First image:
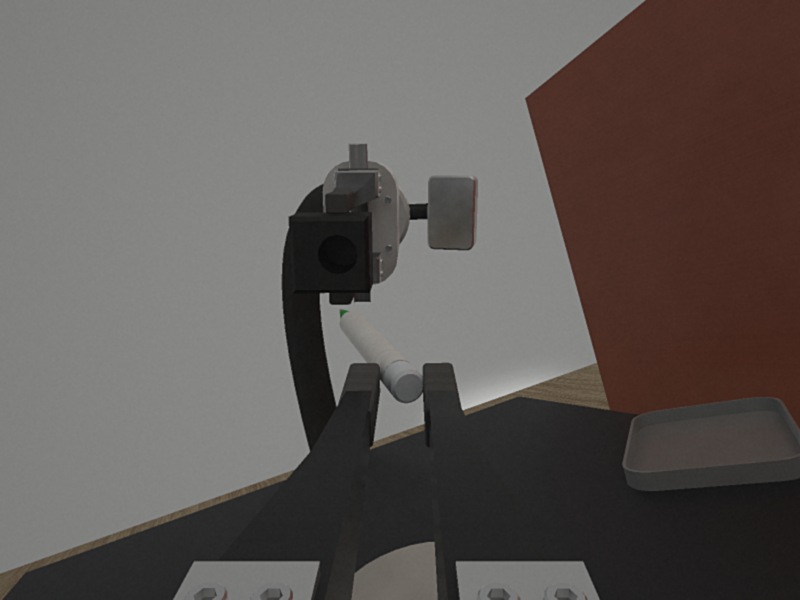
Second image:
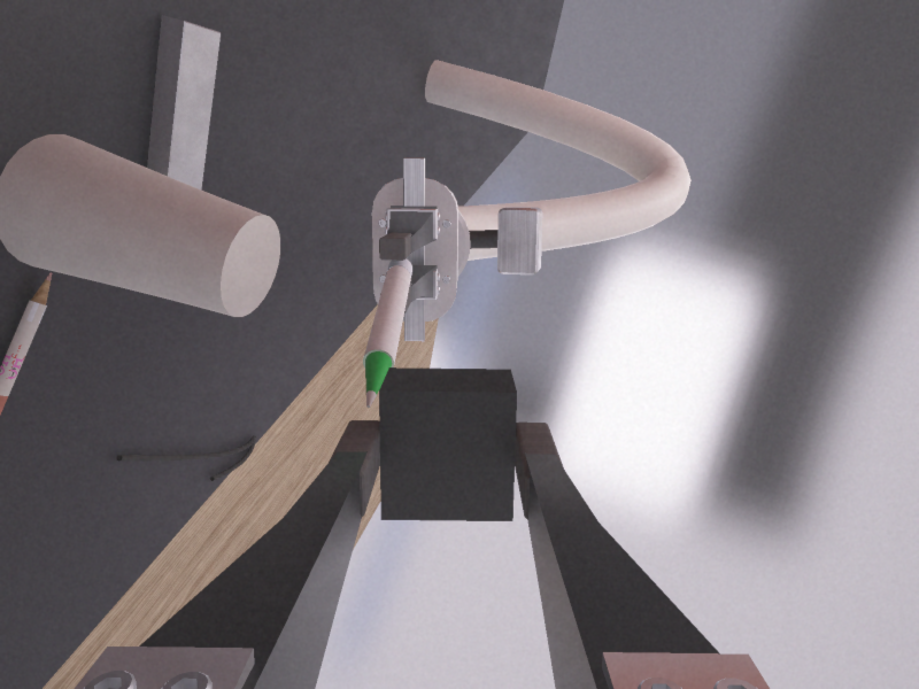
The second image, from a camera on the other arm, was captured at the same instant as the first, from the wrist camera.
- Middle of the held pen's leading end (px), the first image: x=340, y=309
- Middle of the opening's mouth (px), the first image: x=337, y=254
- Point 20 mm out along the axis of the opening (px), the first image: x=331, y=261
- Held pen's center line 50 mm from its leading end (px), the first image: x=366, y=339
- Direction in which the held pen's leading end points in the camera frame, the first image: [-0.30, -0.20, 0.93]
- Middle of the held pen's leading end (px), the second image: x=368, y=406
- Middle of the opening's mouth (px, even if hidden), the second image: x=451, y=412
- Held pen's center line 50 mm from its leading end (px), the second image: x=387, y=325
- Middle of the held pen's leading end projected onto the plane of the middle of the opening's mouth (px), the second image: x=367, y=409
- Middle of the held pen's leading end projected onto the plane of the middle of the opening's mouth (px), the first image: x=341, y=308
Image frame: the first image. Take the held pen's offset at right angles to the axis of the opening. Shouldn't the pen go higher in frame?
Yes
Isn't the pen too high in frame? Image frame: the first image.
No
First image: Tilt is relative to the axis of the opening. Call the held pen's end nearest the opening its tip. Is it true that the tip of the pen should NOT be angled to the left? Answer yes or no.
yes
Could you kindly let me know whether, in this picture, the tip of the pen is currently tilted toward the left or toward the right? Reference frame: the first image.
The tip is tilted toward the left.
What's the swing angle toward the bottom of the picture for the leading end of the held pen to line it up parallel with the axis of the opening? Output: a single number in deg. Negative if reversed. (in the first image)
-1
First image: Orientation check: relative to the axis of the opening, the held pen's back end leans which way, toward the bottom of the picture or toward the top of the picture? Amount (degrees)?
Up, 1°
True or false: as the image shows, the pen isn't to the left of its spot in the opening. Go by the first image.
True
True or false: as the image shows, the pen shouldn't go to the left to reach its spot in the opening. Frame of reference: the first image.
False
